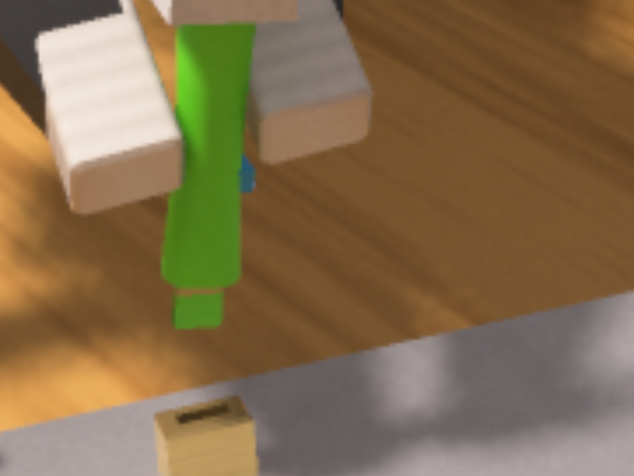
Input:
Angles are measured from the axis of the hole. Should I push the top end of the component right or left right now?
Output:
Left
